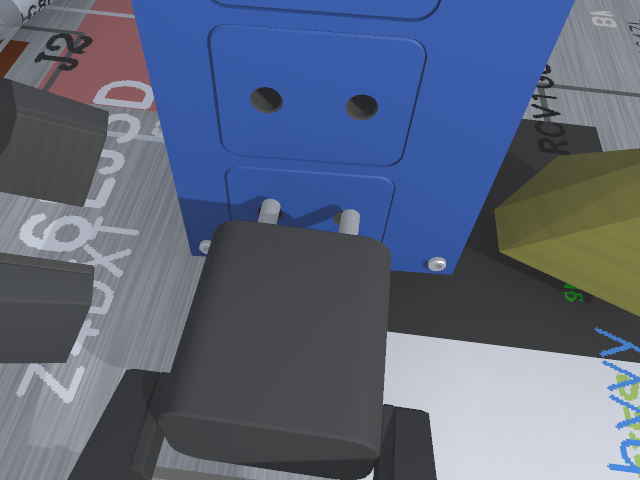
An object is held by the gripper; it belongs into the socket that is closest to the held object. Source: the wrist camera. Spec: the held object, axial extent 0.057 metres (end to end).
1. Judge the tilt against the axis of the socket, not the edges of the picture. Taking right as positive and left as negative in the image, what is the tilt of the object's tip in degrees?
4.2°

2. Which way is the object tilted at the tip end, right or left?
Right

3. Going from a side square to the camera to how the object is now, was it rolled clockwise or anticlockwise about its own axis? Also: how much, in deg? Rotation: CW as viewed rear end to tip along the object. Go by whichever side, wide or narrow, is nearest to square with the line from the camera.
anticlockwise, 4.4°

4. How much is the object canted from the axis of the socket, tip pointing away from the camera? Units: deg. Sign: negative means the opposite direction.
0.4

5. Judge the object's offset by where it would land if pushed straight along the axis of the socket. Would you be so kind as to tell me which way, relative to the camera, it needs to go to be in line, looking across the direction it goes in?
Away from the camera

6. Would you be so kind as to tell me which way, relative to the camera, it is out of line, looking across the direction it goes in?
Toward the camera

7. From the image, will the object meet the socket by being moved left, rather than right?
Yes

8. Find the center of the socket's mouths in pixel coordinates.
(307, 216)

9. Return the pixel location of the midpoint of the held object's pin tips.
(311, 208)

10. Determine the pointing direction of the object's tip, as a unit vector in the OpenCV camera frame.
[0.13, -0.79, 0.60]

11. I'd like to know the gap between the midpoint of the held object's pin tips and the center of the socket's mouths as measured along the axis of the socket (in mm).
3 mm

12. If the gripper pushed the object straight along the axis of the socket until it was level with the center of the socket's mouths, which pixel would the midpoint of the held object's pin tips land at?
(311, 199)
